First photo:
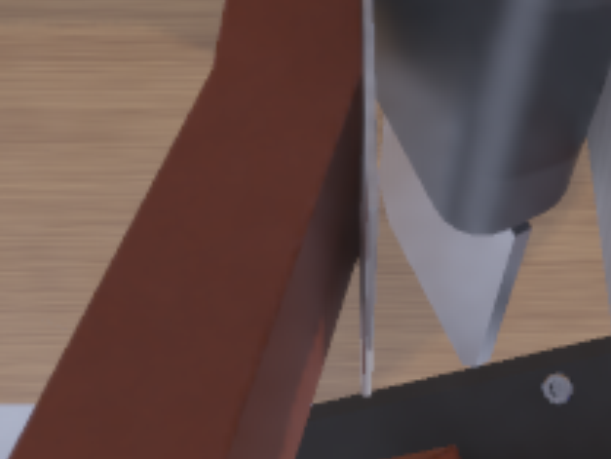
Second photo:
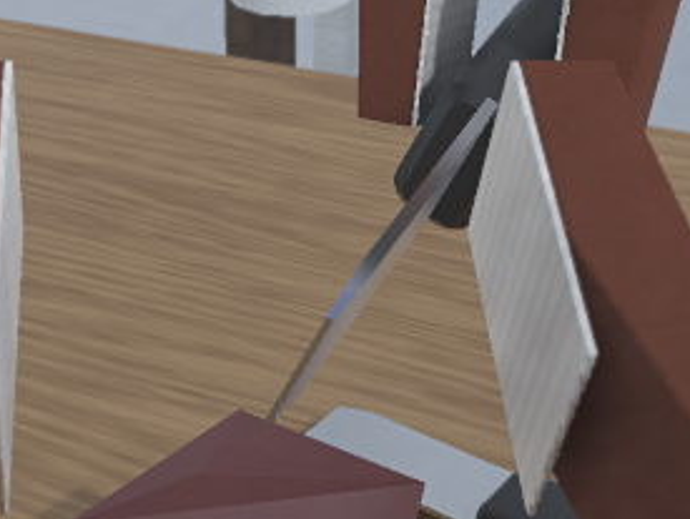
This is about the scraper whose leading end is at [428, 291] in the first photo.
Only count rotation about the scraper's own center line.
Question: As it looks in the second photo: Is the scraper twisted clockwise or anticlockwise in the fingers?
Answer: Clockwise
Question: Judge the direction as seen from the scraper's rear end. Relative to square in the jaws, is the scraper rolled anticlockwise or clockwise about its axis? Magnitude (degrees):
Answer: 25.4 degrees anticlockwise
